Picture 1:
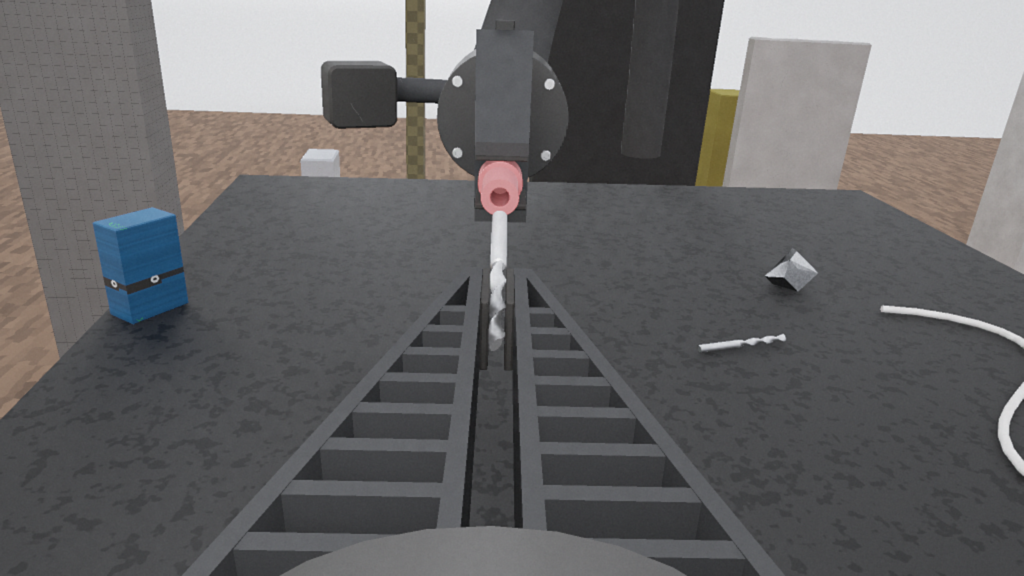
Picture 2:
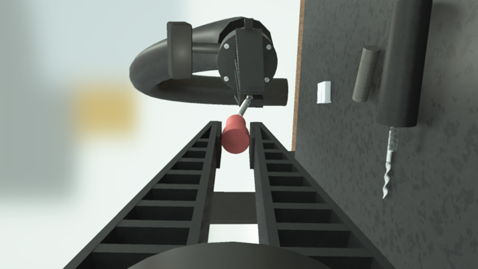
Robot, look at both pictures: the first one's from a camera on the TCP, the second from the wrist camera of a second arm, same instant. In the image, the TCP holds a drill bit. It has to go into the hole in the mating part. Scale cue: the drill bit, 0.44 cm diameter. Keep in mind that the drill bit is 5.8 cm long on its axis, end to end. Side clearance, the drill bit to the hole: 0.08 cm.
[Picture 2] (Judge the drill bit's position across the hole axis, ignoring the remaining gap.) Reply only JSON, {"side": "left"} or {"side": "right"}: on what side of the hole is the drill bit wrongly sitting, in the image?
{"side": "right"}
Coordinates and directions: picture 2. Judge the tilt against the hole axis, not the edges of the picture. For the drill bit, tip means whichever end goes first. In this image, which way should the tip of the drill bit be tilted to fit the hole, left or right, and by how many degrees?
Right, 12 degrees
